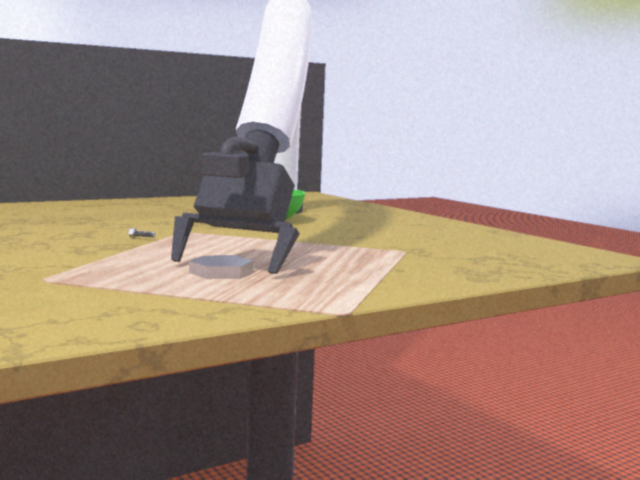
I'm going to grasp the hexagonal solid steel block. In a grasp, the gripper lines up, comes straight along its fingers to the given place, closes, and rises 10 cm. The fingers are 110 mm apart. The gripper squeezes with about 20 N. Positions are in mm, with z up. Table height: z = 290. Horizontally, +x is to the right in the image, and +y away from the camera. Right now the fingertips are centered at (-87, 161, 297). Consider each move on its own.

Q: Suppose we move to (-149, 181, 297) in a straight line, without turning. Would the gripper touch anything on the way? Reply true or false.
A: true

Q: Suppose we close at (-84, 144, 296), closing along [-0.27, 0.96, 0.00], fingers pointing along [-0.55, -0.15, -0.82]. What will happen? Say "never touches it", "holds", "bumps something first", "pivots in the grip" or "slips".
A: holds

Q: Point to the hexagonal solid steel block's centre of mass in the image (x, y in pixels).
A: (221, 266)

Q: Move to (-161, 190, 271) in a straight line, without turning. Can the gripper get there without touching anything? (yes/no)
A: no

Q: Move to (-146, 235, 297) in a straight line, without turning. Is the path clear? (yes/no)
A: no

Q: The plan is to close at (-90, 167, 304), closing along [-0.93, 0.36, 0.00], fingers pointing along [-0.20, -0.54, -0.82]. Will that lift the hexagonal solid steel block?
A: No.

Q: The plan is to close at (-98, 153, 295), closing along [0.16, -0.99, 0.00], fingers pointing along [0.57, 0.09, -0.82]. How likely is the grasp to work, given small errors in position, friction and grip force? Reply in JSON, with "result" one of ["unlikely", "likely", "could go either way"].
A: {"result": "likely"}

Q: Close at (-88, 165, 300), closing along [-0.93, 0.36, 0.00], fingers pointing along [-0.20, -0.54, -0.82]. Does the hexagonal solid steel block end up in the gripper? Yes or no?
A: Yes

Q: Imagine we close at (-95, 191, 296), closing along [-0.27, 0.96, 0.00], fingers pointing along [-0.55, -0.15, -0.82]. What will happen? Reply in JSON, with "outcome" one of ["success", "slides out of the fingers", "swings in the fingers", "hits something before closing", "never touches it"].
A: {"outcome": "hits something before closing"}

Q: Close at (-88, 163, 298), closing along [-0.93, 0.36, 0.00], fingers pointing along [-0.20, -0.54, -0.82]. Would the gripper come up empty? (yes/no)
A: no
